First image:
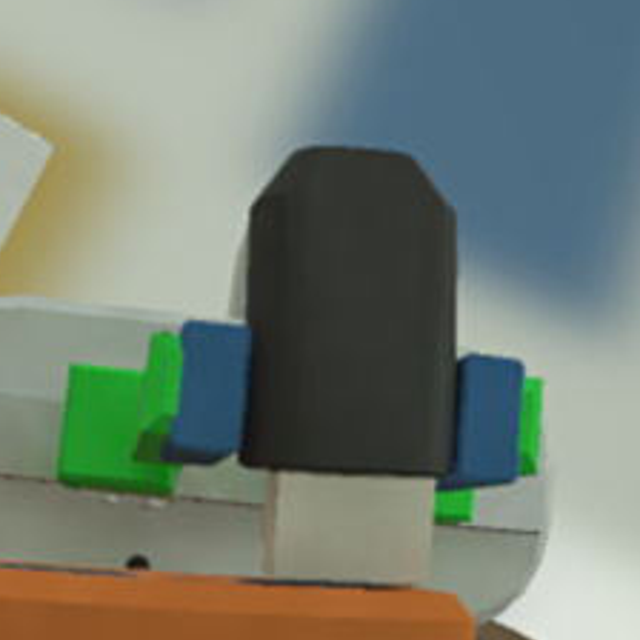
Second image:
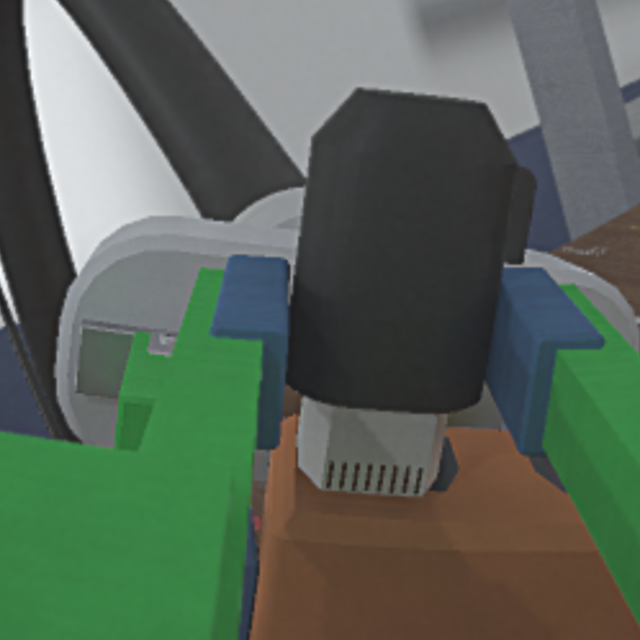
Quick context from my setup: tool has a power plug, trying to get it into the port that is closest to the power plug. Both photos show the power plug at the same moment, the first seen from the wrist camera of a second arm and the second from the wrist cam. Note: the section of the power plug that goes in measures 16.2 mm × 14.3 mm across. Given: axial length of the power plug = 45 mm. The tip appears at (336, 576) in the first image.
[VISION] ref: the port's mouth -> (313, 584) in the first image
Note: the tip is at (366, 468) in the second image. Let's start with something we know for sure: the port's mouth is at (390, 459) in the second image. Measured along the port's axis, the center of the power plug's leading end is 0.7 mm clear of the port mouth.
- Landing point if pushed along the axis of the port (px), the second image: (365, 473)
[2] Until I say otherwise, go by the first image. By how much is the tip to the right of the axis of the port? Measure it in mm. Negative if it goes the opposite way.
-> 2.4
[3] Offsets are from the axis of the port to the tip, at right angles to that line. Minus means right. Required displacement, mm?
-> 2.4 mm
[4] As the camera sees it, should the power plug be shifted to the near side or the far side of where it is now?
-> the near side
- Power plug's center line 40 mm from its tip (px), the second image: (415, 139)
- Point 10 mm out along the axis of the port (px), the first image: (319, 486)
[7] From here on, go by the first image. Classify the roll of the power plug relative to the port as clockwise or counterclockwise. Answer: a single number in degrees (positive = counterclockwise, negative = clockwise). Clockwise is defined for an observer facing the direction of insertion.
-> 0
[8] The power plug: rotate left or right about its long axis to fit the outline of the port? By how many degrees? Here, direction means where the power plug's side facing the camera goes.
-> 0 deg
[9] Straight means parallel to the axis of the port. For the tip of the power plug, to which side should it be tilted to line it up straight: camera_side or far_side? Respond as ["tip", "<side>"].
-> ["tip", "camera_side"]
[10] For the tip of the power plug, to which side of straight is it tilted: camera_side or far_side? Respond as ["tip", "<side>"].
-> ["tip", "far_side"]
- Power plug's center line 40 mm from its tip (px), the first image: (352, 205)
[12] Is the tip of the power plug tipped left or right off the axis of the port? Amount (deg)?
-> Left, 1 deg
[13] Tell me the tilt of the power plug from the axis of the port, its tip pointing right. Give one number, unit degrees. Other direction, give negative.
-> -1
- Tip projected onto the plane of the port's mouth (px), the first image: (335, 583)
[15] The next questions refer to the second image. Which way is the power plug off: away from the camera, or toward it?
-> toward
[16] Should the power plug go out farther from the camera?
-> Yes
